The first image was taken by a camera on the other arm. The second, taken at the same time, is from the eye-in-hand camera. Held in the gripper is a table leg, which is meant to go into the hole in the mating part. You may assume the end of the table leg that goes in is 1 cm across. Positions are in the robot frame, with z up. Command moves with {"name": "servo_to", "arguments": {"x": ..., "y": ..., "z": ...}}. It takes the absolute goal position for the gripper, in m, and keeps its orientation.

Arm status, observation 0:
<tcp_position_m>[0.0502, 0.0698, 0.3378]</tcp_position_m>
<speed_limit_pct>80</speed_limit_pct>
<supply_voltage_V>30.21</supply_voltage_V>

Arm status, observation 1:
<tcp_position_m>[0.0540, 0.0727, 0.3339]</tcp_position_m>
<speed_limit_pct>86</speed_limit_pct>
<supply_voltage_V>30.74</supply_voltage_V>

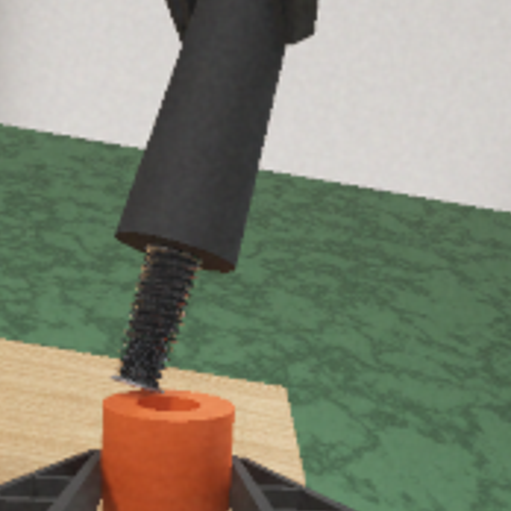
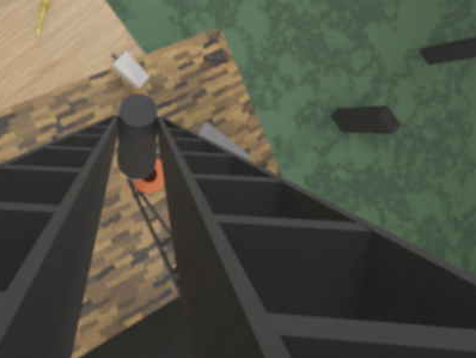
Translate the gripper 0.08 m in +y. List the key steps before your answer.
Now at [0.0540, 0.0727, 0.3339]
Move by [0.0000, 0.0800, 0.0000]
x: 0.0540 + 0.0000 = 0.0540
y: 0.0727 + 0.0800 = 0.1527
z: 0.3339 + 0.0000 = 0.3339
Answer: {"name": "servo_to", "arguments": {"x": 0.0540, "y": 0.1527, "z": 0.3339}}
